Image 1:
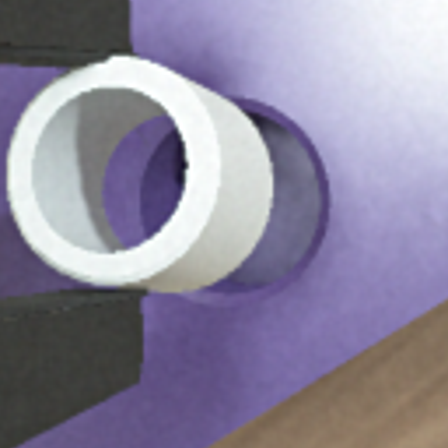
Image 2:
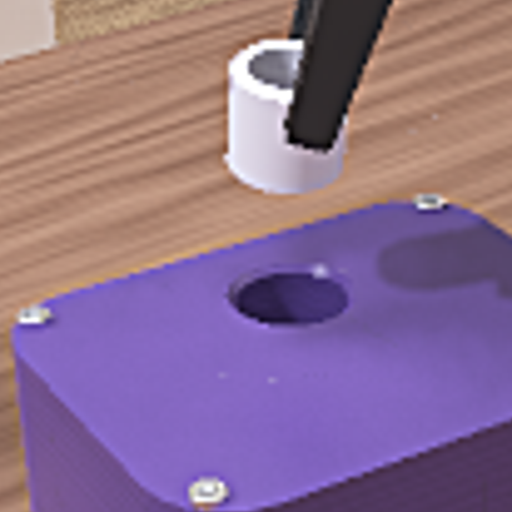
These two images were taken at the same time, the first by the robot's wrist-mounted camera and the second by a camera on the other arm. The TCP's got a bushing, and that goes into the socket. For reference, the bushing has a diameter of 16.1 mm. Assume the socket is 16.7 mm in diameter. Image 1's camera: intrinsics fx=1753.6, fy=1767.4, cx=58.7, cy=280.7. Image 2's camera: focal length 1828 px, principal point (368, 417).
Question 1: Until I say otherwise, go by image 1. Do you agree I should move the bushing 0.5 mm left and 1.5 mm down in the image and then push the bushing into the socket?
No. Tilt the bushing's tail end 4° right and 6° down in the image, pivoting on its leading end. Then make that move, and push it straight in.
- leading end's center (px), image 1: (173, 189)
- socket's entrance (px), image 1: (225, 202)
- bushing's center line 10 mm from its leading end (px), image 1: (129, 176)
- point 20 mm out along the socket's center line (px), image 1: (171, 208)
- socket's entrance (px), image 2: (291, 293)
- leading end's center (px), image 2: (285, 161)
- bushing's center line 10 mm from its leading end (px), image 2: (289, 98)
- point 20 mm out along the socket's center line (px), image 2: (289, 168)
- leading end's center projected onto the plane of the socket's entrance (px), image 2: (288, 298)
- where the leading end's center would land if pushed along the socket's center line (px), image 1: (231, 184)
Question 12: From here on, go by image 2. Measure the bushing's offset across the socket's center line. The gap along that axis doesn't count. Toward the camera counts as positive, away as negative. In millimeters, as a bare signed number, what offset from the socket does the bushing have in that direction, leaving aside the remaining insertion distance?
1.5
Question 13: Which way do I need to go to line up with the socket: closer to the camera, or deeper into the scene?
Deeper into the scene.
